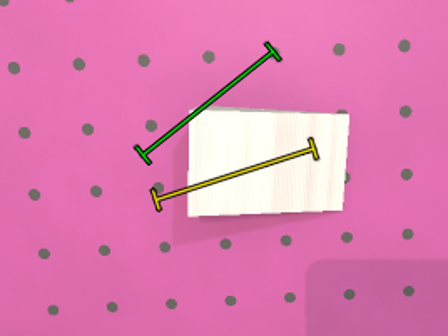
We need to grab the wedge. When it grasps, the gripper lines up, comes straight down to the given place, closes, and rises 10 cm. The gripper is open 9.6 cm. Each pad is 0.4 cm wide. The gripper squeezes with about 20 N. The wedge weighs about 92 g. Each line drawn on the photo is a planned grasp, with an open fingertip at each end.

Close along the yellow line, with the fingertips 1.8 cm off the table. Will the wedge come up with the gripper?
No.
